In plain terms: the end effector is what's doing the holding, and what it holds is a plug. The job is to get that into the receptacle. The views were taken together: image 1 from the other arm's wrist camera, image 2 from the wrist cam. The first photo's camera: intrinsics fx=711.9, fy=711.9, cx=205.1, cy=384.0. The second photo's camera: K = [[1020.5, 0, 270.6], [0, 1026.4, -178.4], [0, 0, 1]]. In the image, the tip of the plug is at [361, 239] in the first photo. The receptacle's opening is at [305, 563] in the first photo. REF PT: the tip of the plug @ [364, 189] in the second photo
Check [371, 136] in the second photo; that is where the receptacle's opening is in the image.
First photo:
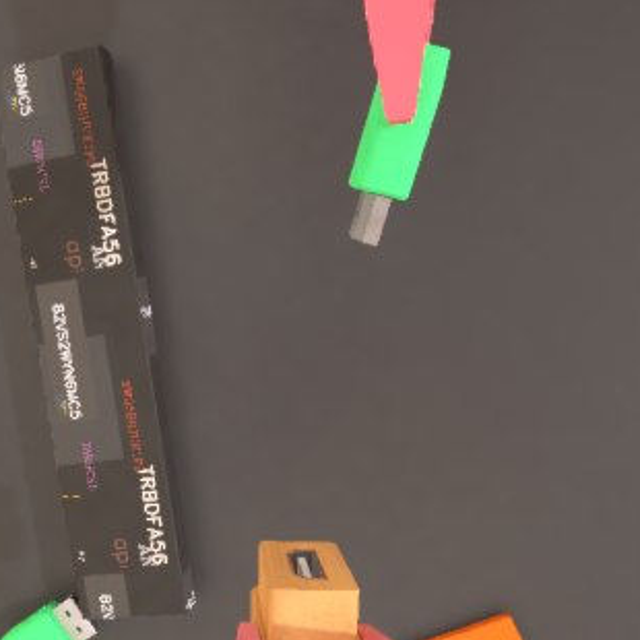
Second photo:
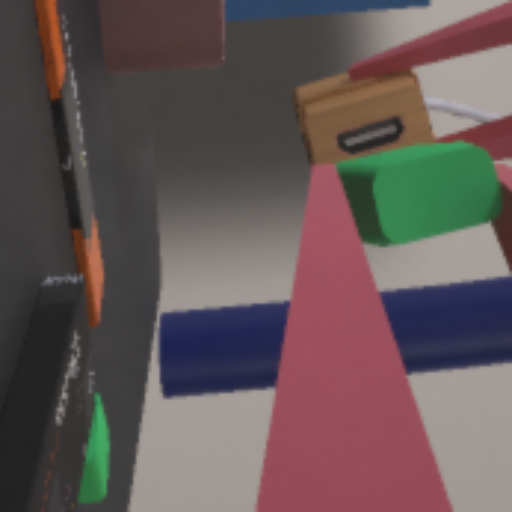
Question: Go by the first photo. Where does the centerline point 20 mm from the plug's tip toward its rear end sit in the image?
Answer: [394, 131]

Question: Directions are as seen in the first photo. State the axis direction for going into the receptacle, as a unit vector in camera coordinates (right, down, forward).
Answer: [-0.02, 0.99, 0.11]

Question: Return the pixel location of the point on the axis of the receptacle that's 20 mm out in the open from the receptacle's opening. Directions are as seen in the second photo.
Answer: [384, 162]

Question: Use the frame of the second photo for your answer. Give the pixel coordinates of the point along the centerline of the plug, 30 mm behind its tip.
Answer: [428, 193]

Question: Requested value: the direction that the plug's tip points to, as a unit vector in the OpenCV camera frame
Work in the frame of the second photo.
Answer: [-0.18, 0.32, 0.93]

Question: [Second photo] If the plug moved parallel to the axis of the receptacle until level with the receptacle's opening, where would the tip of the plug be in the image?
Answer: [328, 100]

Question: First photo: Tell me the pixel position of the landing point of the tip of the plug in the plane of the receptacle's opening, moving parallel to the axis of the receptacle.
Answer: [349, 552]

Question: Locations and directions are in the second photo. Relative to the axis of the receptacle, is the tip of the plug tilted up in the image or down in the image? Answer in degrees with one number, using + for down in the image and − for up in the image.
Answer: 15

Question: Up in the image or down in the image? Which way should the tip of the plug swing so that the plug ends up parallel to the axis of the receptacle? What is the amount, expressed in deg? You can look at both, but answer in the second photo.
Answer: up, 15°

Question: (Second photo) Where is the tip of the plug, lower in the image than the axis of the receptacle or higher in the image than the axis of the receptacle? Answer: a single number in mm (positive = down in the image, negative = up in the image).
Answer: -7.5

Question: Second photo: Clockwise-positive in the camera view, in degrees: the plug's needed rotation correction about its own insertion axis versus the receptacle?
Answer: -6°

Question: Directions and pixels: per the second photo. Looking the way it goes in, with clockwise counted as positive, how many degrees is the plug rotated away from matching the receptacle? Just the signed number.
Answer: +6

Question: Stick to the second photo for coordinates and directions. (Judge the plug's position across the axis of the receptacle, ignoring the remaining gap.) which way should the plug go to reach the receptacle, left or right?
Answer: right

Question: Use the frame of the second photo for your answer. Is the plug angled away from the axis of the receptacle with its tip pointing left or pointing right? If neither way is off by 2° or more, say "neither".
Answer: left
